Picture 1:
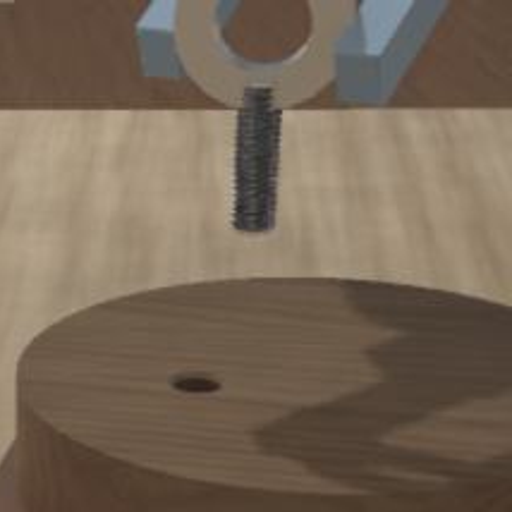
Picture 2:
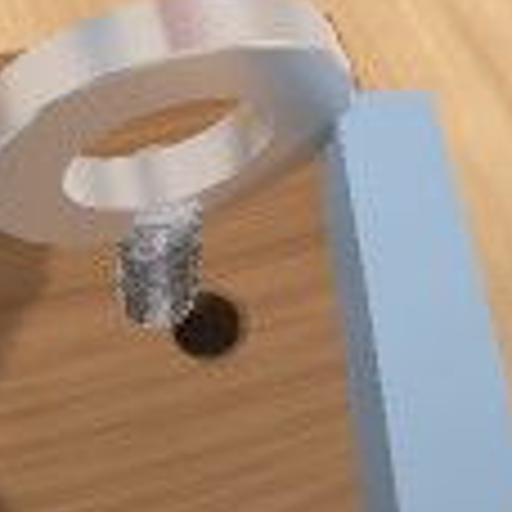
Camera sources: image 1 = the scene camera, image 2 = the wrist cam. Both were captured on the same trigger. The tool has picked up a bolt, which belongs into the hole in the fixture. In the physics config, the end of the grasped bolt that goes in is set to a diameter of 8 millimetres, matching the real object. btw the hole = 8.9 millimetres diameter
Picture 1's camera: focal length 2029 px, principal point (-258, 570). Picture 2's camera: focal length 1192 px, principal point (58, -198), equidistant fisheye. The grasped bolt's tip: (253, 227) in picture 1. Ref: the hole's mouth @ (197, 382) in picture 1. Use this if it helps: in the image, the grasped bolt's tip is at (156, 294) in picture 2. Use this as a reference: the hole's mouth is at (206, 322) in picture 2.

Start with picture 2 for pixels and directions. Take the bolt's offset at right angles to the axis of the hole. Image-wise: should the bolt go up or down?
Up
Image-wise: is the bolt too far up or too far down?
Too far down
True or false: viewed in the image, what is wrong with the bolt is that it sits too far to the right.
False
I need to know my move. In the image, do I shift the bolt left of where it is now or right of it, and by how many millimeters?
Right of it, 7.4 mm
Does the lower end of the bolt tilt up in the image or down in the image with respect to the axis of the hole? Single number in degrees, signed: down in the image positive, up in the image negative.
4
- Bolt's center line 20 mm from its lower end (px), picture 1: (258, 119)
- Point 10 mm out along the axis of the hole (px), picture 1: (199, 331)
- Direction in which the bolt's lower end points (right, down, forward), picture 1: [0.08, 0.86, 0.51]
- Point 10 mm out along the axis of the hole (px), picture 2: (212, 302)
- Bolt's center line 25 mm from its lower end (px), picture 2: (159, 196)
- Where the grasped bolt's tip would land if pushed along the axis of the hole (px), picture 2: (148, 355)
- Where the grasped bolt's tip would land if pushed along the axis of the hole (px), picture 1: (243, 381)
